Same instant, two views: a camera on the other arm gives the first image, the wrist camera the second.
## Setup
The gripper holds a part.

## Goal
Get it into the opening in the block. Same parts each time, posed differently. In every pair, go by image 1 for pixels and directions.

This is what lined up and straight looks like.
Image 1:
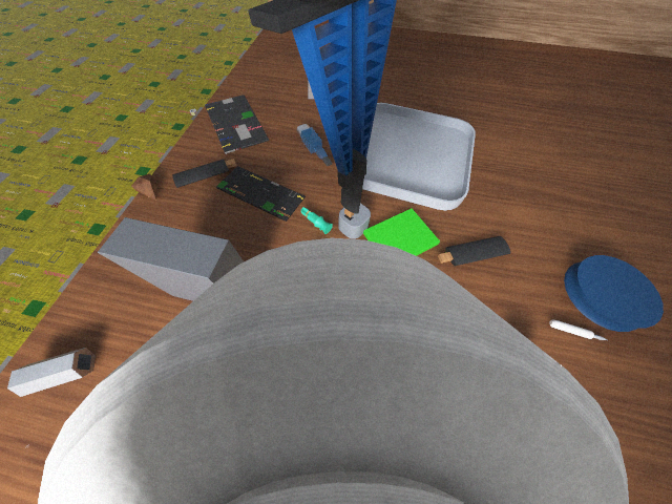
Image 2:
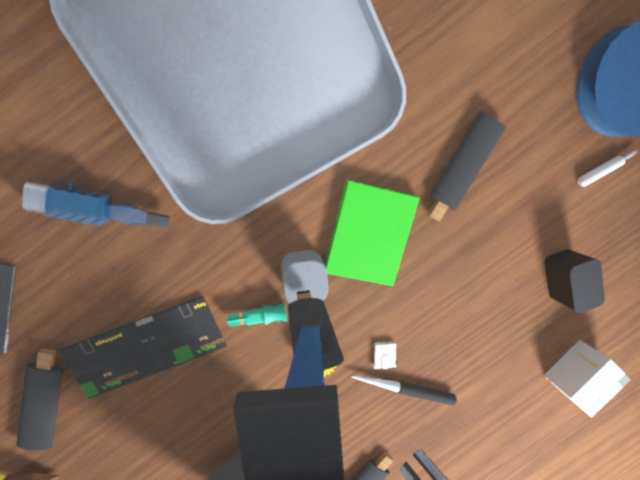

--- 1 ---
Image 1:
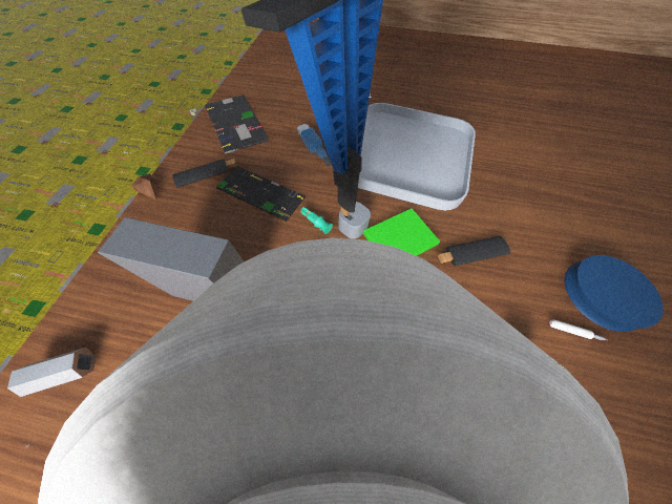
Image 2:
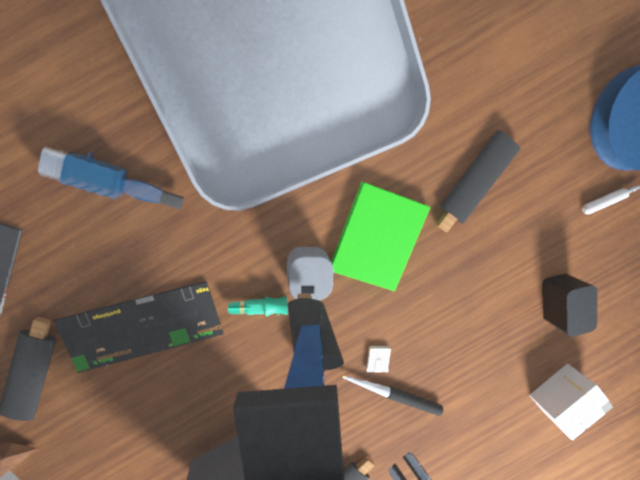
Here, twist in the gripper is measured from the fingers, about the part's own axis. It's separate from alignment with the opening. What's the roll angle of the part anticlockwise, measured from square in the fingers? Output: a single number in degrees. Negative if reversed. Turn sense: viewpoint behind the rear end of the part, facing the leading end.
-10
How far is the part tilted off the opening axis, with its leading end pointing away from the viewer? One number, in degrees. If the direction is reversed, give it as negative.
0
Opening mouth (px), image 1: [348, 216]
